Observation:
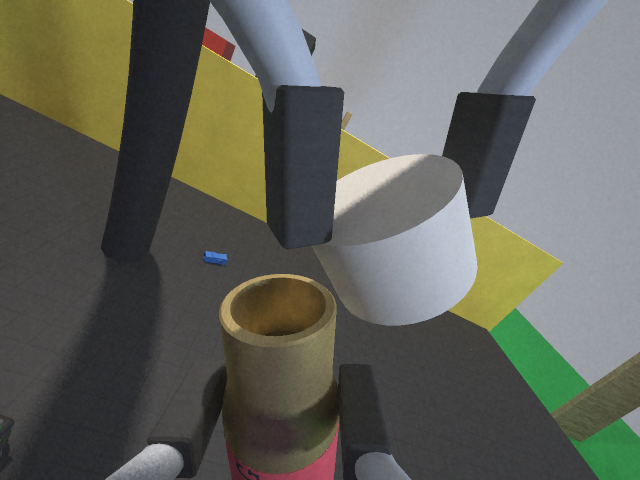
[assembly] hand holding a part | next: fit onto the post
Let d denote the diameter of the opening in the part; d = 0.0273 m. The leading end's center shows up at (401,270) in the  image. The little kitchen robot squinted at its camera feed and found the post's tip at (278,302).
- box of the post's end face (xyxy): [221, 274, 334, 342]
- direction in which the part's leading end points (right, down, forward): [0.40, 0.76, 0.51]
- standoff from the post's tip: 6.7 mm
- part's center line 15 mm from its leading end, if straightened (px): (412,206)

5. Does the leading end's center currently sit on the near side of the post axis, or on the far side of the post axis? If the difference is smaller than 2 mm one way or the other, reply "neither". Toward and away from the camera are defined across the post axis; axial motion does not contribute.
far side

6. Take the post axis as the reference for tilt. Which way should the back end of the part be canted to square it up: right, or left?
It should be canted right.

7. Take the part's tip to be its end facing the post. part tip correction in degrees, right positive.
-24

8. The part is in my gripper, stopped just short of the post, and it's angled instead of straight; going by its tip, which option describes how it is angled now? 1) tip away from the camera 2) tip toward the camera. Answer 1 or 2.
1

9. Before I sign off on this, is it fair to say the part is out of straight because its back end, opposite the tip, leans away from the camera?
No
